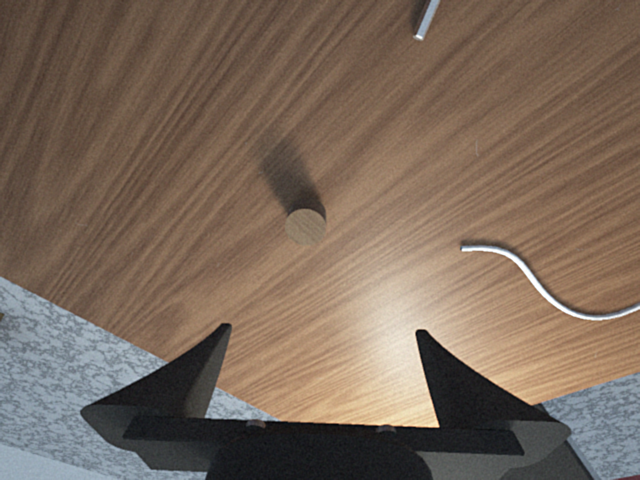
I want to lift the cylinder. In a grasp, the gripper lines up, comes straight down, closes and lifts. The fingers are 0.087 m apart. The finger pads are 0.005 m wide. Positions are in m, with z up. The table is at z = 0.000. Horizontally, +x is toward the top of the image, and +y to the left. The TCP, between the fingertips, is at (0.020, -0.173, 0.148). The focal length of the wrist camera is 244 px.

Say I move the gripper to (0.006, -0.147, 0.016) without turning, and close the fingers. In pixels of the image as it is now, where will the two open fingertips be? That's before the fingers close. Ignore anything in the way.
(254, 225) and (344, 227)

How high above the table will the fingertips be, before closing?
0.016 m

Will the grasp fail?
No

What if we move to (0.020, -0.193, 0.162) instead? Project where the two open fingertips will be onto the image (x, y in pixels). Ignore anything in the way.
(268, 353) and (475, 360)

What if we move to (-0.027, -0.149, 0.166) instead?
(191, 416) and (361, 423)

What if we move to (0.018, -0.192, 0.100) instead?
(287, 269) and (422, 272)

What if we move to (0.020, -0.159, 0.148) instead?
(204, 325) and (386, 331)

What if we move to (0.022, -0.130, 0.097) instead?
(193, 259) and (325, 262)

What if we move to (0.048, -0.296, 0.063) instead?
(439, 205) and (565, 207)

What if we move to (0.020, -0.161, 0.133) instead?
(220, 303) and (384, 307)

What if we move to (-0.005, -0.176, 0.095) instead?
(268, 290) and (390, 294)
